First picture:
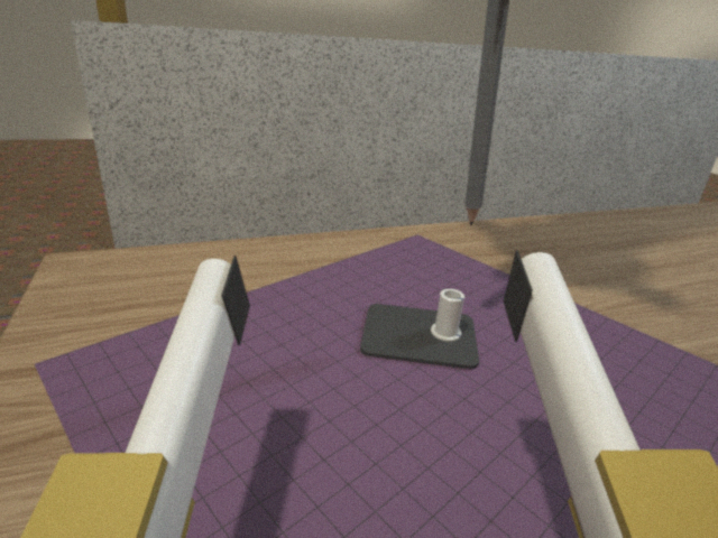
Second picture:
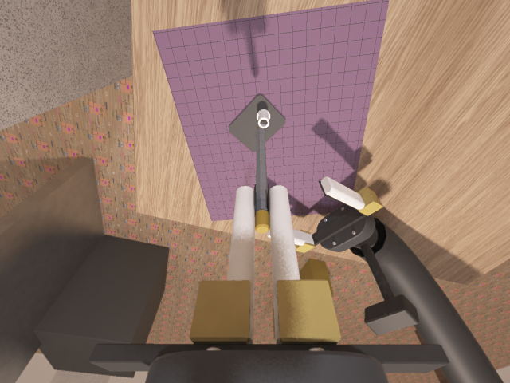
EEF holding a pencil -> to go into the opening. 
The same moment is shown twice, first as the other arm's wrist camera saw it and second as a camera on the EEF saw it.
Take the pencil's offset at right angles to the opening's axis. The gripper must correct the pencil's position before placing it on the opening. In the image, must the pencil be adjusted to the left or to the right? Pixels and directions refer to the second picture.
To the right

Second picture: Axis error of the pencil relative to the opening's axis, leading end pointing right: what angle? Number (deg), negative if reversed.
0

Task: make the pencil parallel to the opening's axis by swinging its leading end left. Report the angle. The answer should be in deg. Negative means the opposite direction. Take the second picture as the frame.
0

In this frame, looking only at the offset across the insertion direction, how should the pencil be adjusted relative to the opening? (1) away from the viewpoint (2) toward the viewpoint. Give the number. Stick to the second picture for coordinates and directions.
1

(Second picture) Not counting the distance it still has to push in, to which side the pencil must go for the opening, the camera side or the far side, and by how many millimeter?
To the far side, 10.2 mm.

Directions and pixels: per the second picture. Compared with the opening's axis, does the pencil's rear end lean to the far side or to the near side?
far side
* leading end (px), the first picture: (471,225)
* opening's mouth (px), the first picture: (452,294)
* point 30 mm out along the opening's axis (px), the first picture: (461,245)
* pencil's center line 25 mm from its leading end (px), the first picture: (476,181)
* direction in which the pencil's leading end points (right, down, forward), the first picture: [0.01, 0.86, 0.51]
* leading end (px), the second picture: (260,126)
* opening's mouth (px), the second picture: (263,123)
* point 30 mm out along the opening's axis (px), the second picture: (263,132)
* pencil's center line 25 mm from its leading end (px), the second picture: (260,138)
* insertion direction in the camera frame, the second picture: [0.02, -0.60, 0.80]
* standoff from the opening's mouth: 38.3 mm
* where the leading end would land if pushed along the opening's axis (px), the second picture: (260,114)
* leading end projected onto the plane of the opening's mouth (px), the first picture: (459,287)
